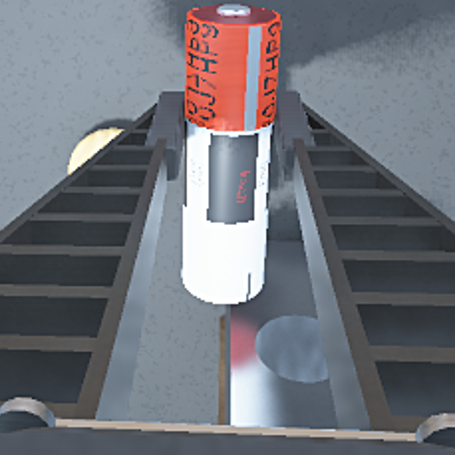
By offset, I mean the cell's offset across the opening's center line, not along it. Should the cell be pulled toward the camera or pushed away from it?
pulled

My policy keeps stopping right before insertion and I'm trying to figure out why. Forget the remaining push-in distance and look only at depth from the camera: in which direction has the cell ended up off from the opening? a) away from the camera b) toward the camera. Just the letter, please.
a

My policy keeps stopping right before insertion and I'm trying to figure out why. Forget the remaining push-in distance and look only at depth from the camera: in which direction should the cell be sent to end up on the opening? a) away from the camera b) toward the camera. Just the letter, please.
b

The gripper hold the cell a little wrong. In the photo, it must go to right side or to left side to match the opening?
Right side

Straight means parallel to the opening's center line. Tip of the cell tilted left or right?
Left

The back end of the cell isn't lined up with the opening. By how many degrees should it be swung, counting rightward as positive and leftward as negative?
-2.6°

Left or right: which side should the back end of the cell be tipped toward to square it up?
Left
